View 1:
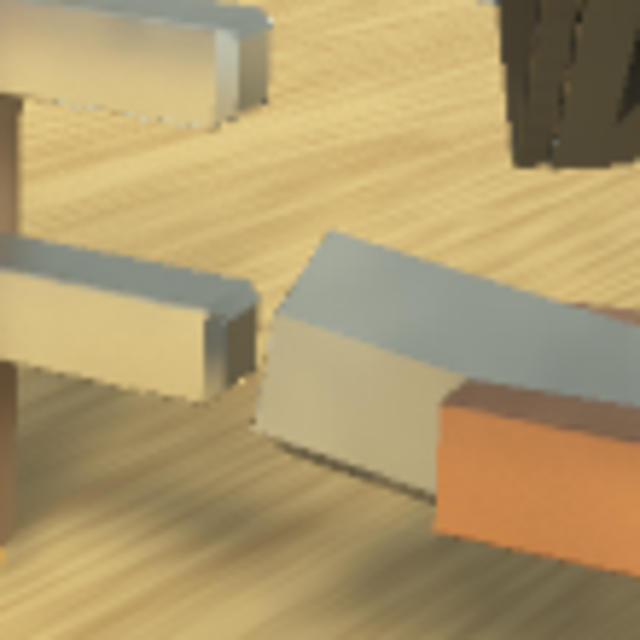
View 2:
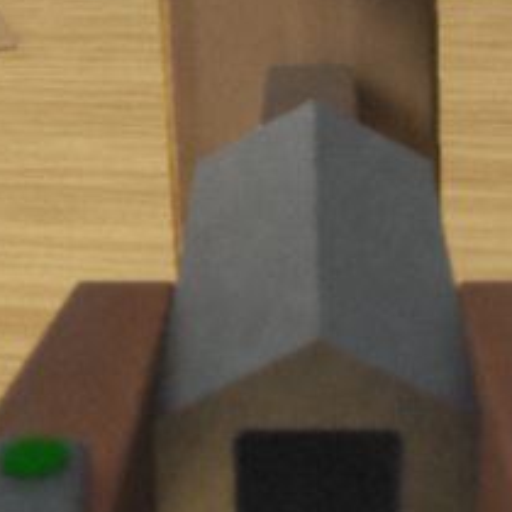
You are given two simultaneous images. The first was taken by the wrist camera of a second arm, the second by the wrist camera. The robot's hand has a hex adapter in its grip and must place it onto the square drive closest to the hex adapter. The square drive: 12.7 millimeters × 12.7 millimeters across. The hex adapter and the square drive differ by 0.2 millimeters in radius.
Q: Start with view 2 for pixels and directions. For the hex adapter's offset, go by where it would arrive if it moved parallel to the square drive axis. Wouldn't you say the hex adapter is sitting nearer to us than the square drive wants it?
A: Yes
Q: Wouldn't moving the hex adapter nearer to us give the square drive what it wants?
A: No
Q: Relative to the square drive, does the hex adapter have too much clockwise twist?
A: Yes.
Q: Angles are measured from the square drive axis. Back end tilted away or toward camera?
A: away
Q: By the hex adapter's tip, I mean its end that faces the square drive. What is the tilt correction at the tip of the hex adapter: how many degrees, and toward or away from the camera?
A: 7° away from the camera
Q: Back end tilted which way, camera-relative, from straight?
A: Away from the camera.
